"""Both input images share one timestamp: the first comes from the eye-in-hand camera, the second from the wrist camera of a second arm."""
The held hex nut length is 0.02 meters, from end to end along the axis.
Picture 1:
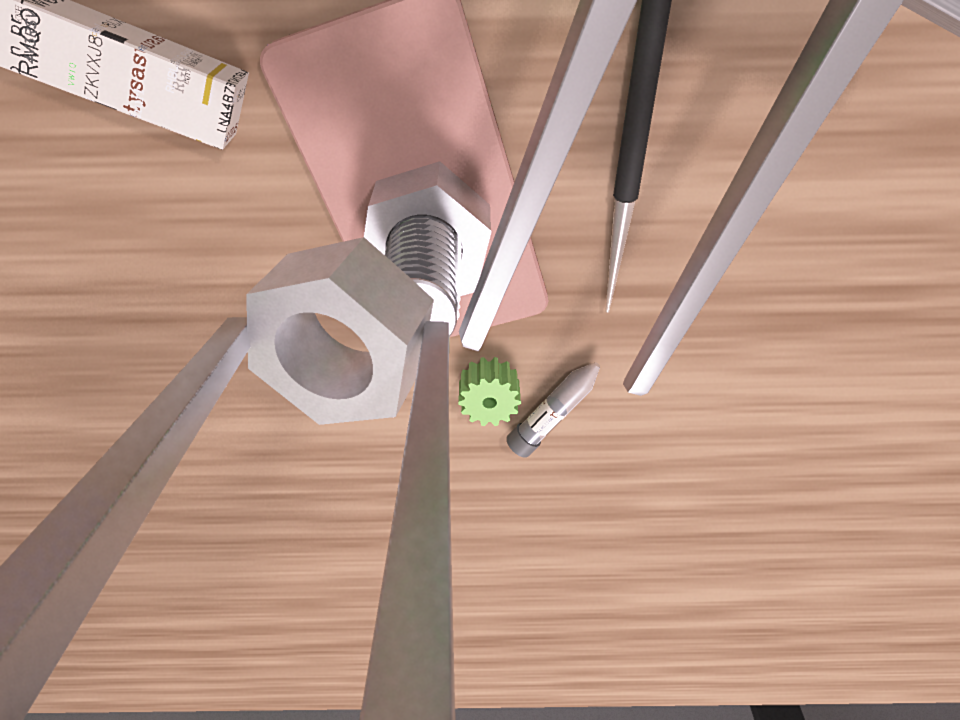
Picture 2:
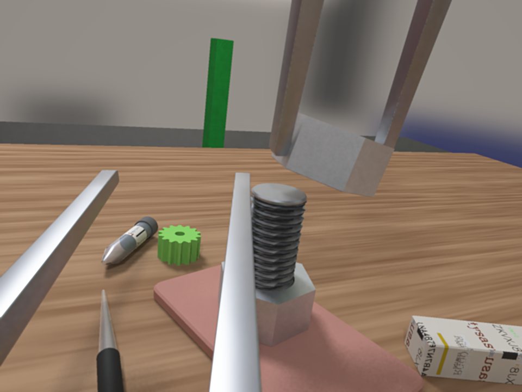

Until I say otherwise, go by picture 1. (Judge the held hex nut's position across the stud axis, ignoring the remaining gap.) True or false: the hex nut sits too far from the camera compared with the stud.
False

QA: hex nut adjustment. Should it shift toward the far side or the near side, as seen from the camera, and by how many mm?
Far side, 3.9 mm

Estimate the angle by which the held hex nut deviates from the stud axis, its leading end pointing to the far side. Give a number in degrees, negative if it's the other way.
-3.7

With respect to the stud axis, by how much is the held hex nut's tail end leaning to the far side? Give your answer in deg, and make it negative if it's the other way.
+3.7

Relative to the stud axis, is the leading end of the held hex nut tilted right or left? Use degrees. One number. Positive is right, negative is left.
+14.0

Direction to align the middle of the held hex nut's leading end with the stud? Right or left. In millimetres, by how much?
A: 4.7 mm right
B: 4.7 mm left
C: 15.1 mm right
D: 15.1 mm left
C

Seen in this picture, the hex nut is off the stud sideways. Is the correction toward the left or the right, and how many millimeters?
Toward the right, 15.1 mm
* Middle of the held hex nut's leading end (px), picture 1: [357, 312]
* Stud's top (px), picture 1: [415, 317]
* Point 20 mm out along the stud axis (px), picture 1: [409, 360]
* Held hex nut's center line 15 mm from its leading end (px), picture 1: [333, 344]
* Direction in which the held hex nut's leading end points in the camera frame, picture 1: [0.25, -0.57, 0.78]
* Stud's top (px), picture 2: [279, 191]
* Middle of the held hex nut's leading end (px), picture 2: [320, 176]
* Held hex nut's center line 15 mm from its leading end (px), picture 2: [334, 141]
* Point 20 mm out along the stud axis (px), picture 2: [286, 144]
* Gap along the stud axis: 8.9 mm
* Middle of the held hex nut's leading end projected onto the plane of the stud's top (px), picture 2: [316, 197]
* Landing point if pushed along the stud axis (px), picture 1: [362, 294]
